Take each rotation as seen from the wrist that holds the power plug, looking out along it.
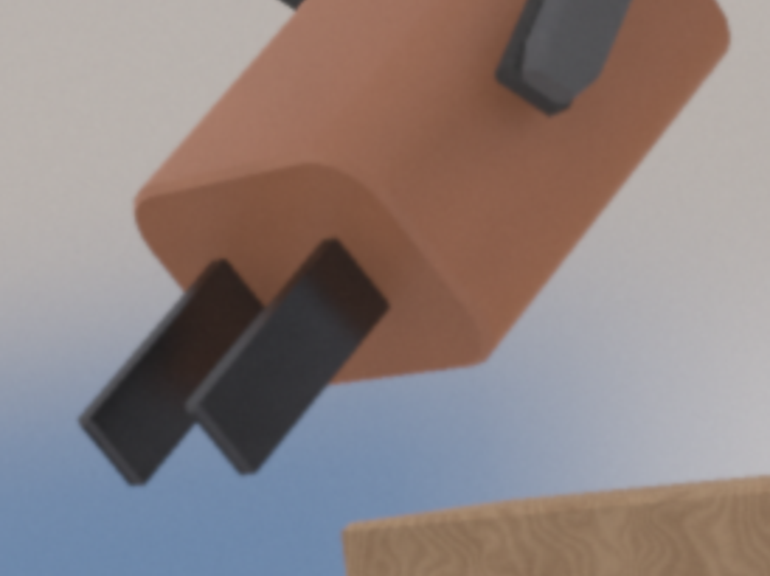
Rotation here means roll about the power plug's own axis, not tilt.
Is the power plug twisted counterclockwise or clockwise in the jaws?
counterclockwise
